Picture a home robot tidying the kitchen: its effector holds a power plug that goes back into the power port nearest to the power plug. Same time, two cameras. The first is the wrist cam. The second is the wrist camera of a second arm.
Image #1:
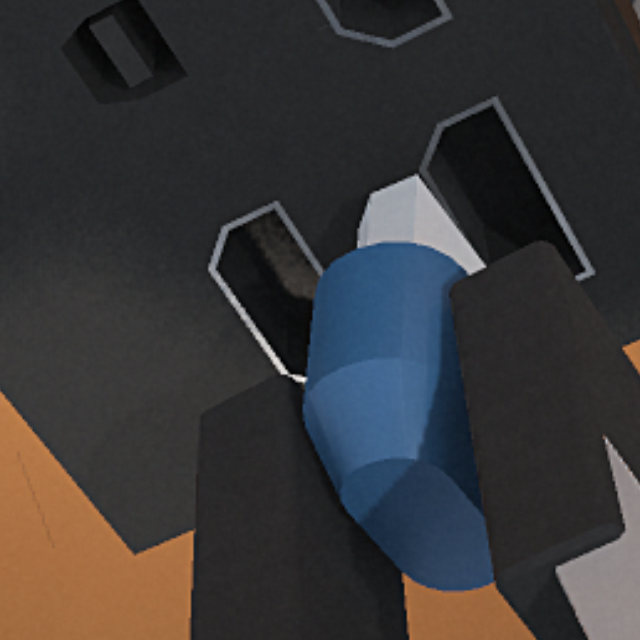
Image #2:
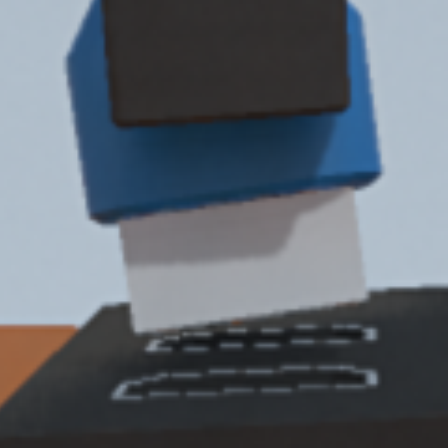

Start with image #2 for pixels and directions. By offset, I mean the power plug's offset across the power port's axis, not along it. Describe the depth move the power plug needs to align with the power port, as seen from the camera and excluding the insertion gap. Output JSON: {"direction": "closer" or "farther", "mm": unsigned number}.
{"direction": "closer", "mm": 6.4}
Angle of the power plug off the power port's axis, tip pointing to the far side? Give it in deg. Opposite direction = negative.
-10
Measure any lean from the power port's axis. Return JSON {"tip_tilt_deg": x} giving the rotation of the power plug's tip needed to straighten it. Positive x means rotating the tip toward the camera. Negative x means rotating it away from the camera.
{"tip_tilt_deg": -10}
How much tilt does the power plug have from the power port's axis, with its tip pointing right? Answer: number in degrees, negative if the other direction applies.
4
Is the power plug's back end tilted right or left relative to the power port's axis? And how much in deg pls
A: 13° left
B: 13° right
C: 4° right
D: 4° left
D
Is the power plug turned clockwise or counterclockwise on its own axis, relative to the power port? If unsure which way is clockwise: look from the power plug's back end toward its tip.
counterclockwise
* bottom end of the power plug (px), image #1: (435,262)
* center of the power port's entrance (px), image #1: (500,208)
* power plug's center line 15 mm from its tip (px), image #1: (431,393)
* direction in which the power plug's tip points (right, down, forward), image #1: [0.10, -0.67, 0.74]
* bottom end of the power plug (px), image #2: (252,319)
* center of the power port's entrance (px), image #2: (246,381)
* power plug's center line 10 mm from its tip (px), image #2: (234,195)
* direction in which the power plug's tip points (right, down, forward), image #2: [0.14, 0.98, 0.12]
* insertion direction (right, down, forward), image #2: [0.07, 0.95, 0.29]
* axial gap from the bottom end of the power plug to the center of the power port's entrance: 3.8 mm
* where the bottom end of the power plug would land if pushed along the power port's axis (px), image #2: (254,366)
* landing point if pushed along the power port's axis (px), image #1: (431,237)
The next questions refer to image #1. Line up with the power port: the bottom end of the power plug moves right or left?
right
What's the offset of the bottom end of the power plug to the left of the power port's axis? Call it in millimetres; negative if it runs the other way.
6.2
